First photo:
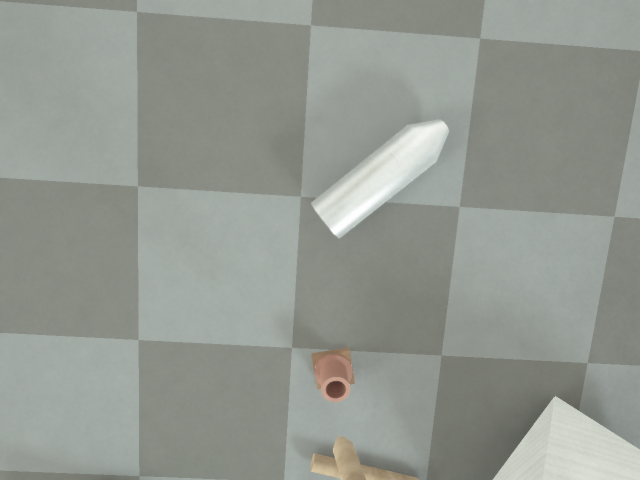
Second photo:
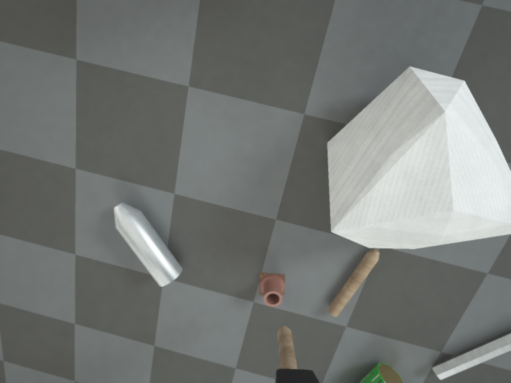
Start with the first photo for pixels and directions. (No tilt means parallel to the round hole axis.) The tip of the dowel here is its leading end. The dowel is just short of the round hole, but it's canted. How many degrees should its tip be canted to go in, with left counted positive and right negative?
-8°

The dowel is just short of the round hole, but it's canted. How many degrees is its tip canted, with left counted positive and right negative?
+8°

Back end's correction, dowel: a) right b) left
b

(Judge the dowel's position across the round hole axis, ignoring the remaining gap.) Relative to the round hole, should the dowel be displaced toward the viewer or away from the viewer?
Toward the viewer

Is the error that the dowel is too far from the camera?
Yes

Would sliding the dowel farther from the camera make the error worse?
Yes
